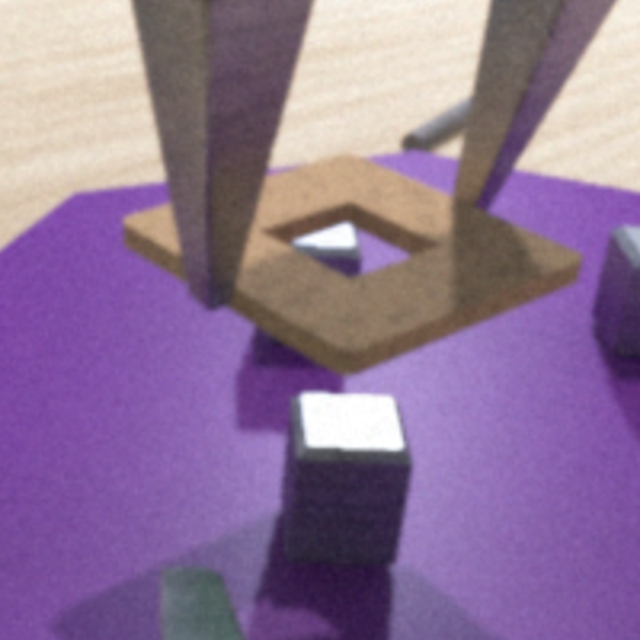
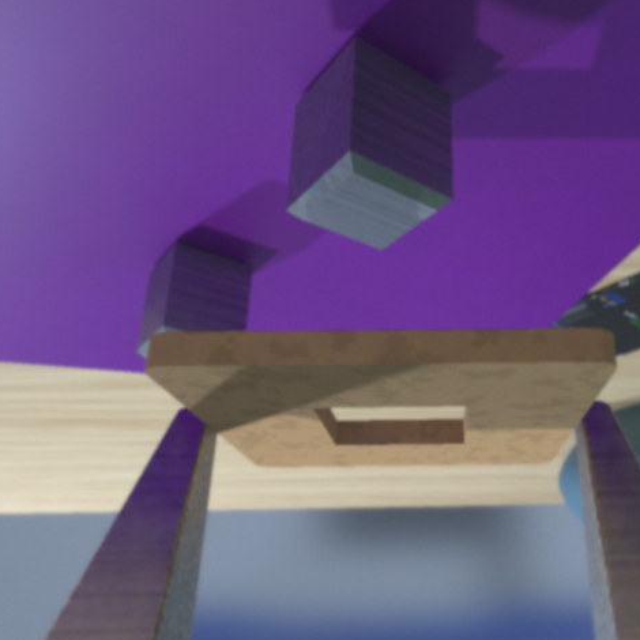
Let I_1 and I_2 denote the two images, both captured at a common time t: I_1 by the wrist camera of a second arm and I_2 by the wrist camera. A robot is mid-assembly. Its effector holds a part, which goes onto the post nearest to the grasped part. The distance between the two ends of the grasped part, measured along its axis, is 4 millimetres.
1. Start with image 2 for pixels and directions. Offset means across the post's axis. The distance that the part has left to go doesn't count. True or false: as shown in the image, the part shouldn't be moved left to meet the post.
False
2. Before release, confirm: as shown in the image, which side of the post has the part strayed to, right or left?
Right
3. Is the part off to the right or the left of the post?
It's off to the right.
